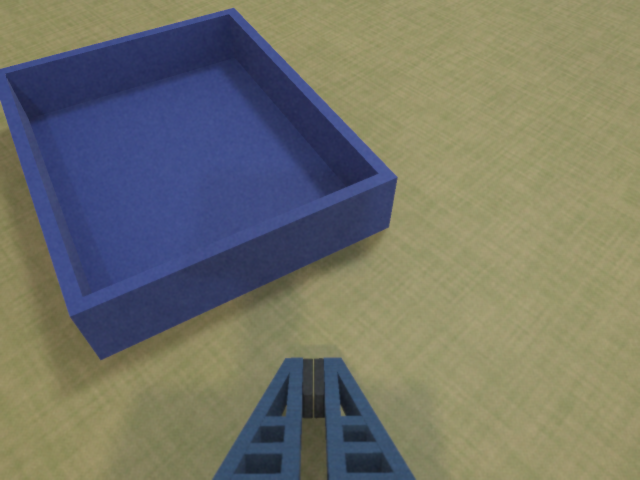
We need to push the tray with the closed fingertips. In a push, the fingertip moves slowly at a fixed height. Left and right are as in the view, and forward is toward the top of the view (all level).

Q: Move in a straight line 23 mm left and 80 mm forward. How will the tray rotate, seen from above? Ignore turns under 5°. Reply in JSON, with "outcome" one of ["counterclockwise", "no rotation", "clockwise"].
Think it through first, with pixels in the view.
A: The push goes from (313, 369) to (249, 153).
In the view, it goes mostly up.
The center of mass is at (184, 155). Projected to the push's height, it's at (182, 150).
The push's line passes right of the center of mass.
Pushing up, right of the center of mass, turns it counterclockwise.
Answer: {"outcome": "counterclockwise"}
